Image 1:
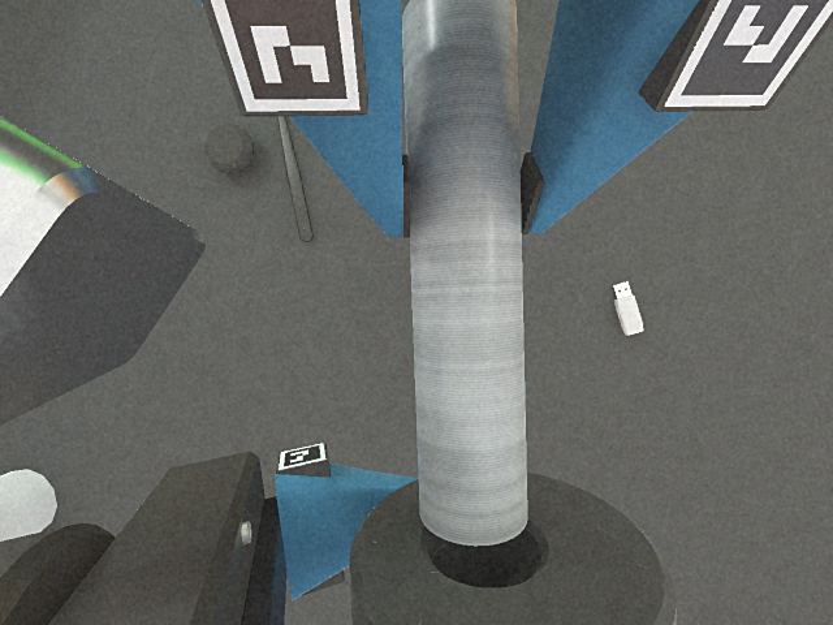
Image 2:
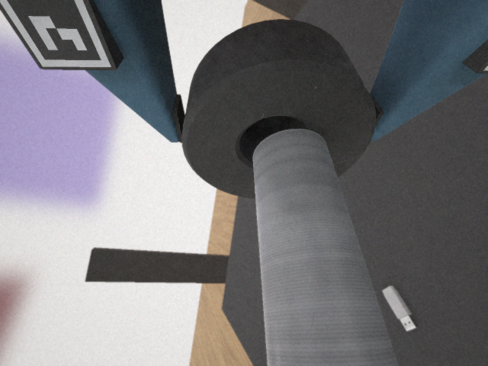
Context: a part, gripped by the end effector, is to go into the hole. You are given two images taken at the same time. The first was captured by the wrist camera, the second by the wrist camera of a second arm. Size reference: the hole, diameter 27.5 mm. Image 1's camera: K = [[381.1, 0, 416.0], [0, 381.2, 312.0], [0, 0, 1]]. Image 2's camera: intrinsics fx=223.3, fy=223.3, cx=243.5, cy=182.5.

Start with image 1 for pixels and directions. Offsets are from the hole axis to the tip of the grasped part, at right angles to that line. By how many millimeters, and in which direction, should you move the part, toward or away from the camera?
4 mm toward the camera

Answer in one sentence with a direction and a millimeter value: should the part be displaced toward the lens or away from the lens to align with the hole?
It should be displaced 4 mm toward the lens.

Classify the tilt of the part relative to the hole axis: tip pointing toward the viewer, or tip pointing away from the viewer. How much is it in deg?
0°

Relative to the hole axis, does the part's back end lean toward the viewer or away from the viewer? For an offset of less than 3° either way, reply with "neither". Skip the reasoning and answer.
neither

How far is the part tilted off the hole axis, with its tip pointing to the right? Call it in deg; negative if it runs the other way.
0
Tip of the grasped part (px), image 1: (472,510)
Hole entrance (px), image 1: (482,539)
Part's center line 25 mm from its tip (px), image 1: (469,414)
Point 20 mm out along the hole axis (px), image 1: (480,460)
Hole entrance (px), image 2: (275,147)
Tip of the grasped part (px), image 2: (289,156)
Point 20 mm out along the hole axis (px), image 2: (281,191)
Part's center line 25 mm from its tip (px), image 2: (301,218)
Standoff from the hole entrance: 5 mm
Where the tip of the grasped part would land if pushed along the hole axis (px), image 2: (287,146)
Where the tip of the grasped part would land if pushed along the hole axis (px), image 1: (473,528)

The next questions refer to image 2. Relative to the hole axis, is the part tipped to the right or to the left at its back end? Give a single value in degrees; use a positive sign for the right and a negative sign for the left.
0

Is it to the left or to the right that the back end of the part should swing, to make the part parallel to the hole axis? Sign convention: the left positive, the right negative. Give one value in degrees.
0
